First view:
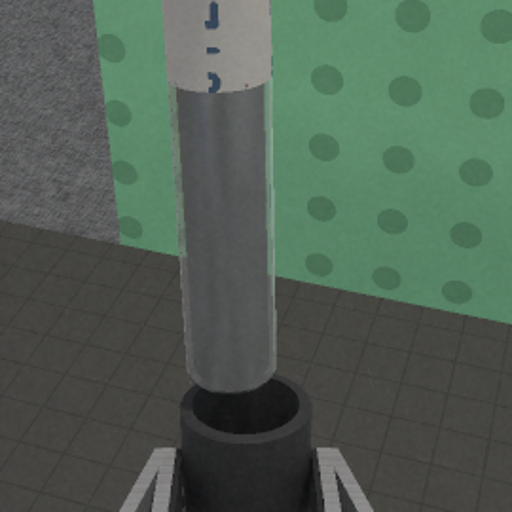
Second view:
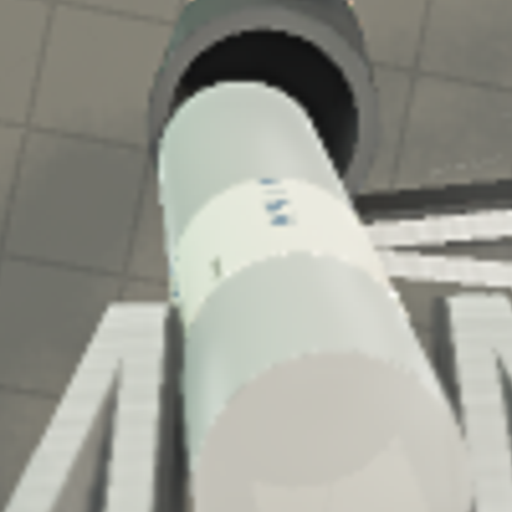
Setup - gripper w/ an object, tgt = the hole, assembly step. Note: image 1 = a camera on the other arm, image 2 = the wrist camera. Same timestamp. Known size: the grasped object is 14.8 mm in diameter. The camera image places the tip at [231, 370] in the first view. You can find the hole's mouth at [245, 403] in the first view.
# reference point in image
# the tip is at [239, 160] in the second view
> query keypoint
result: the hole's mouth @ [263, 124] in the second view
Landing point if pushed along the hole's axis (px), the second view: [240, 151]
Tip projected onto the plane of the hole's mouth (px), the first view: [232, 395]
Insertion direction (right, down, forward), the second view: [-0.01, -0.01, 1.00]
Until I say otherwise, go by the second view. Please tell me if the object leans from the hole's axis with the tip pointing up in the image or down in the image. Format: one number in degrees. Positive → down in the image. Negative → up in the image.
0
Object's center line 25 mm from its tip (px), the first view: [226, 236]
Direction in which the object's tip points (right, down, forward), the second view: [-0.08, -0.01, 1.00]
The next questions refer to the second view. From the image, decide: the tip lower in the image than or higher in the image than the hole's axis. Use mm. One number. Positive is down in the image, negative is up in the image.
2.5
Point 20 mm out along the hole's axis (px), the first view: [243, 295]
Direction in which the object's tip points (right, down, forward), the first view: [0.03, 0.89, 0.46]
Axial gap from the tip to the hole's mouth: 4.9 mm
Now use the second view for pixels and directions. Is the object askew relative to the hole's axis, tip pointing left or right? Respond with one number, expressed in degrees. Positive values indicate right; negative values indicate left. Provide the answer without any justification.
-4
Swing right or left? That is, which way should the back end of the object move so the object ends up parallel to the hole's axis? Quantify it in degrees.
Left, 4°
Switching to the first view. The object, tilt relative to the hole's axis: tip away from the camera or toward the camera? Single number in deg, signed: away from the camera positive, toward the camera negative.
4
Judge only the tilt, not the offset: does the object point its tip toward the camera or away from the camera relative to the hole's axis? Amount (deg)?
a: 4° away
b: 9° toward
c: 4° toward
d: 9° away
a
